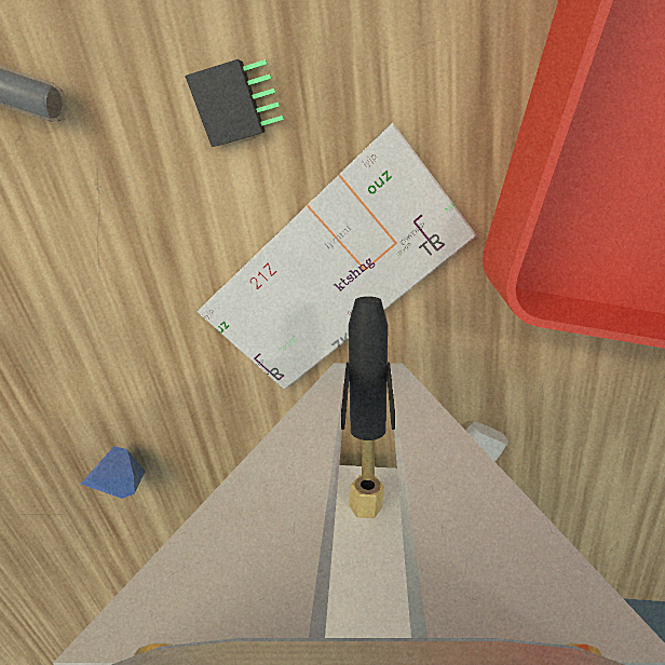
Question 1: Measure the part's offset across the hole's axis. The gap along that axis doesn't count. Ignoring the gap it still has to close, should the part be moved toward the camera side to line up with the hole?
Yes
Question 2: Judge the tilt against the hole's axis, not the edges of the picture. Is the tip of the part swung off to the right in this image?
Yes.
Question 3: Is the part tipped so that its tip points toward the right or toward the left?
Its tip points toward the right.
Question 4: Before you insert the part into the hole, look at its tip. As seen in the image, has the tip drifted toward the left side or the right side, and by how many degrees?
The right side, 4 degrees
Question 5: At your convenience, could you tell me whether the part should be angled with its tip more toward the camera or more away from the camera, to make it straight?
Away
